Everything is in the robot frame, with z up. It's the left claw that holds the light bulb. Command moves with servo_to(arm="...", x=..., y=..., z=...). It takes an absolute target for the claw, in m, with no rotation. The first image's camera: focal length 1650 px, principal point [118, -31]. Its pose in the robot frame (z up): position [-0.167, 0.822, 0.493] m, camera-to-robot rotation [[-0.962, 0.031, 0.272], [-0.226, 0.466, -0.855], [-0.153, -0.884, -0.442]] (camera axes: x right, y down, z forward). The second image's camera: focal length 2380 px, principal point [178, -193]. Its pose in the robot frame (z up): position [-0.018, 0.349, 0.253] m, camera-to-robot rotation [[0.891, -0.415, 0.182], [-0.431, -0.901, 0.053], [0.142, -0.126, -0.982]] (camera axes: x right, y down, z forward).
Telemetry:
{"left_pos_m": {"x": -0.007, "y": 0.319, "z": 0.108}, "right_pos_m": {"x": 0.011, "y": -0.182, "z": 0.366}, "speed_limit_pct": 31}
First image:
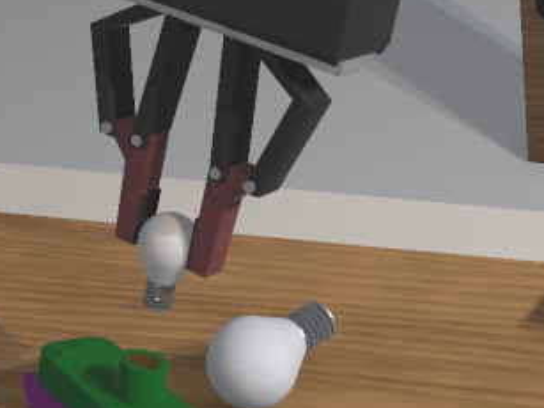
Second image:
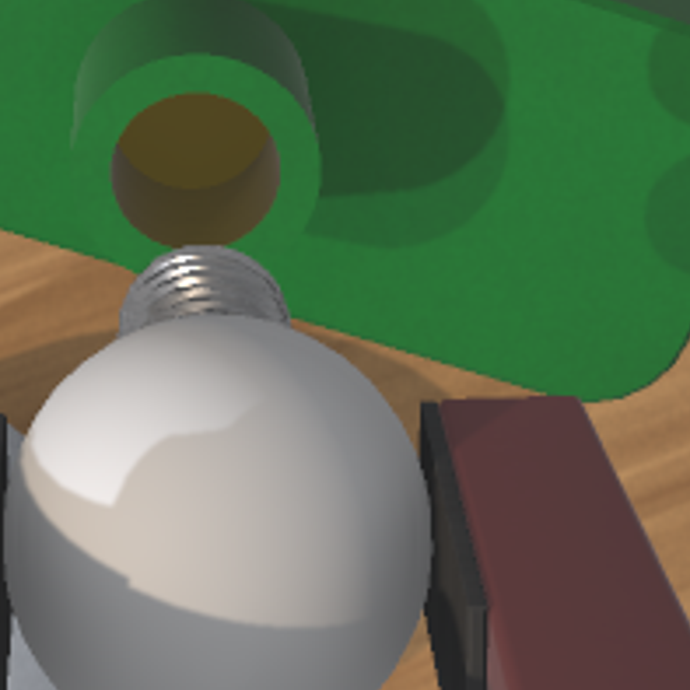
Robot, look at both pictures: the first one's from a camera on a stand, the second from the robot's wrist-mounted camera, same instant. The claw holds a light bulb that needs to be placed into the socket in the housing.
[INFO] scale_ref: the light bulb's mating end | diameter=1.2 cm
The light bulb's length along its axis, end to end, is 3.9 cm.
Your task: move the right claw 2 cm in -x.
servo_to(arm="right", x=-0.009, y=-0.182, z=0.366)
